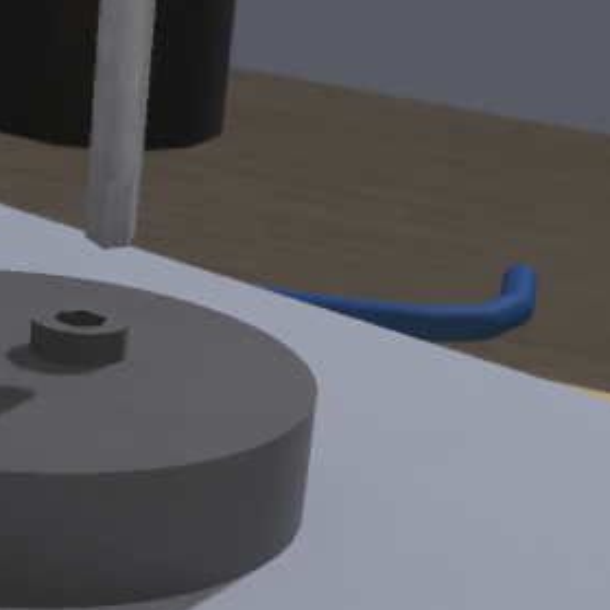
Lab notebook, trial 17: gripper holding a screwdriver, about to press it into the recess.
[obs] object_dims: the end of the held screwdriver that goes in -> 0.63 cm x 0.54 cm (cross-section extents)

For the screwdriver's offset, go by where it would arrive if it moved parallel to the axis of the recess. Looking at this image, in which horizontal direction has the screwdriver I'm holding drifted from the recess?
To the right.
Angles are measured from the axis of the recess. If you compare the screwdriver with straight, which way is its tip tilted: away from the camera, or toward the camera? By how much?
Away from the camera, 19 degrees
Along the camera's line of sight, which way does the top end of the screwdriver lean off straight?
Toward the camera
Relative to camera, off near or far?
Near
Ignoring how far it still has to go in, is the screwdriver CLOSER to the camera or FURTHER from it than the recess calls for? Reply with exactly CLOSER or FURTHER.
CLOSER
